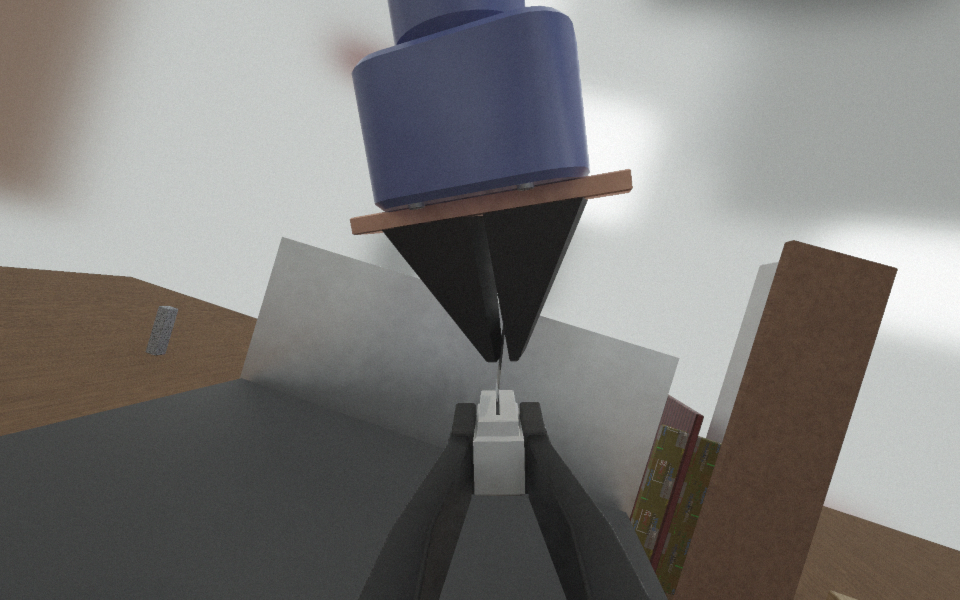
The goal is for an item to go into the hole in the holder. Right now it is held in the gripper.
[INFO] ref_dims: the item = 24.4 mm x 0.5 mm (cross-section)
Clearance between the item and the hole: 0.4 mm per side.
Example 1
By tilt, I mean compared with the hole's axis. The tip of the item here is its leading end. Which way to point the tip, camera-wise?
Away from the camera.
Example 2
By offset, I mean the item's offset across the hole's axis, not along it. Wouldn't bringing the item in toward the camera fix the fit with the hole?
No
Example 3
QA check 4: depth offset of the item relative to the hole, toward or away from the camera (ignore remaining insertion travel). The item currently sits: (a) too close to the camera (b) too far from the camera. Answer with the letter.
a
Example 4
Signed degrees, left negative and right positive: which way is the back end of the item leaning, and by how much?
+8°
